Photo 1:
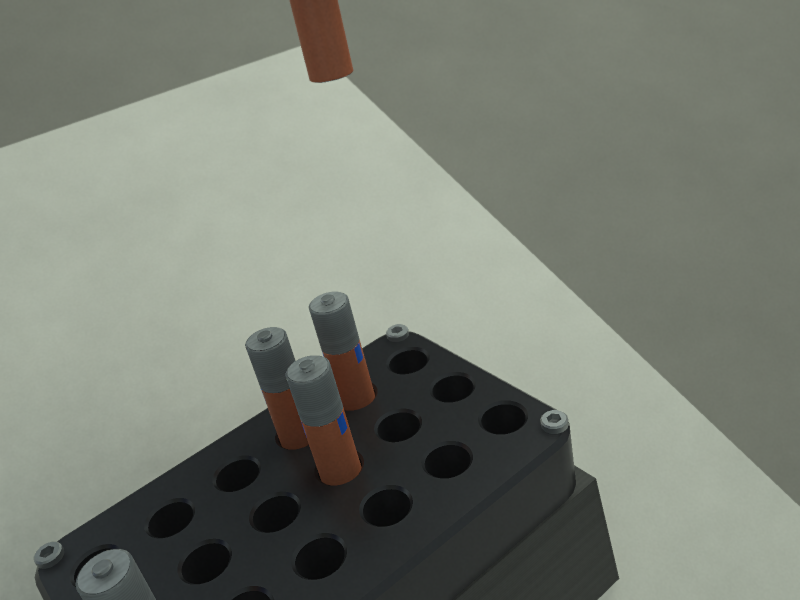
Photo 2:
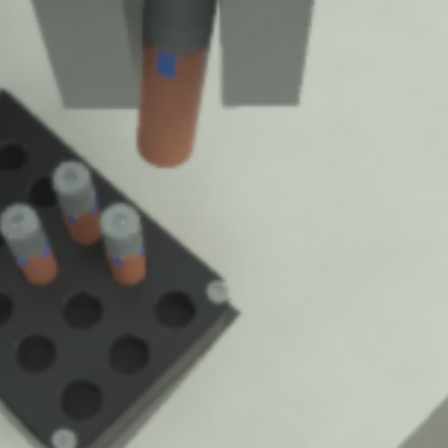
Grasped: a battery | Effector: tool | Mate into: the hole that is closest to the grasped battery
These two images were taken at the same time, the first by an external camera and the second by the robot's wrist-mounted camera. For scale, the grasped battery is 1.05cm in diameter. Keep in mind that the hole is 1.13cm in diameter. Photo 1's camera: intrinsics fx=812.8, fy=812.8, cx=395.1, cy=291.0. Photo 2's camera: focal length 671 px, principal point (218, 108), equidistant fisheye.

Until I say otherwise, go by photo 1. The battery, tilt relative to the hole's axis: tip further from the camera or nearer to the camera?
Nearer
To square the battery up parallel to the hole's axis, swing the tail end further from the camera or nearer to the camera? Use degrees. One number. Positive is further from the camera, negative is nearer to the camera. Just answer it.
-4.6
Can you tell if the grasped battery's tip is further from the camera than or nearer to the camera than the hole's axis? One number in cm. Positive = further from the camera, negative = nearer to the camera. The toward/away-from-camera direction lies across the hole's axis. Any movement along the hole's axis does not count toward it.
-0.02
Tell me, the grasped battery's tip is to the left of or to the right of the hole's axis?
Left
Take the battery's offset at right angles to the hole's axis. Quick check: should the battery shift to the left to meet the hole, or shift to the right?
It should shift to the right.
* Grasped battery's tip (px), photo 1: (331, 76)
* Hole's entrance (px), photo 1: (407, 360)
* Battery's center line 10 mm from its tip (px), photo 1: (321, 33)
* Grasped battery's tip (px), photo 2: (165, 145)
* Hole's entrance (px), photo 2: (174, 307)
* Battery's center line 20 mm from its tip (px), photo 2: (172, 75)
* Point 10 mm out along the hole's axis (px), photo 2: (174, 296)
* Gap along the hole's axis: 8.45 cm
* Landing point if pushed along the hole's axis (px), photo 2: (172, 302)
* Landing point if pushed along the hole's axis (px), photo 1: (401, 362)
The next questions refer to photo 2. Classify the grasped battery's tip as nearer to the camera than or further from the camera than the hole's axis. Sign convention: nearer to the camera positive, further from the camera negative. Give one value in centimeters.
-0.18
